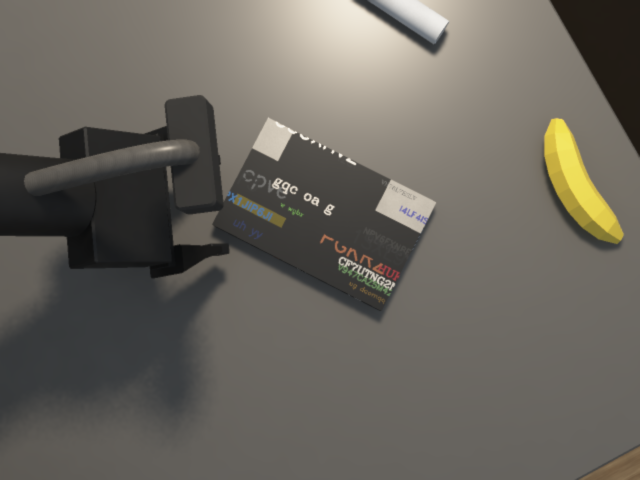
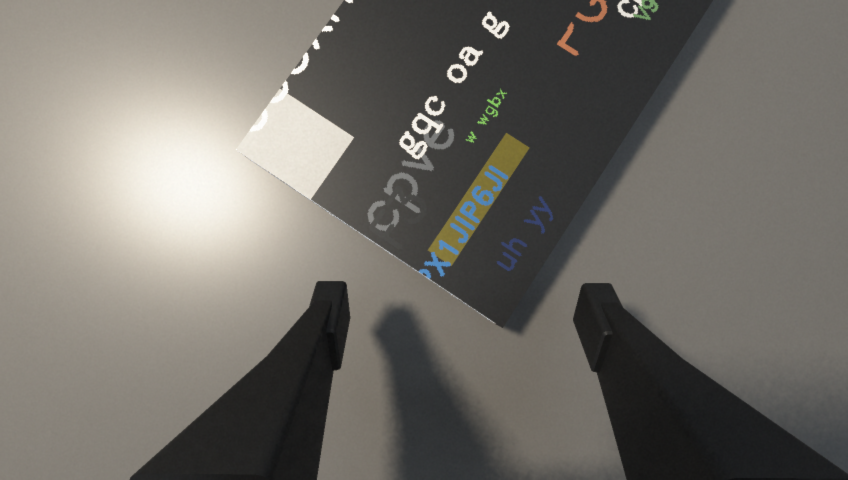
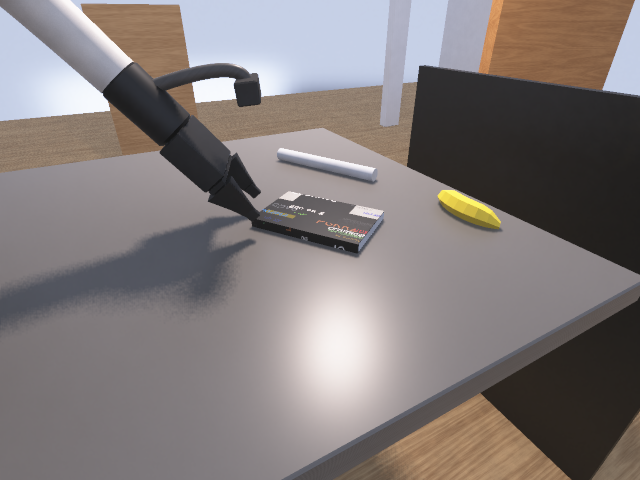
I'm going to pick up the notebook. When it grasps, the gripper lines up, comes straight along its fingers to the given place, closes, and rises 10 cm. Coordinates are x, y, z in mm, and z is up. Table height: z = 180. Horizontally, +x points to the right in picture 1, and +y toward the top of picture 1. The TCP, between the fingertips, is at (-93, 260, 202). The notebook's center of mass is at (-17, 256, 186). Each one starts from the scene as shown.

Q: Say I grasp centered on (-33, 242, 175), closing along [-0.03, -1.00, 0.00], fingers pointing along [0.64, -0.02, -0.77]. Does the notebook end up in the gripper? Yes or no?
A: No

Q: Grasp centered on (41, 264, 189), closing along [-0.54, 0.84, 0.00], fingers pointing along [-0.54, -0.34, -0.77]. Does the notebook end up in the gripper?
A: No

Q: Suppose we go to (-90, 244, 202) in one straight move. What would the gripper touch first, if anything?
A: Nothing

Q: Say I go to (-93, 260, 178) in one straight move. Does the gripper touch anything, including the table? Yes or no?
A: Yes

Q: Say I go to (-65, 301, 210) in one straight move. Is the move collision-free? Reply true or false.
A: true
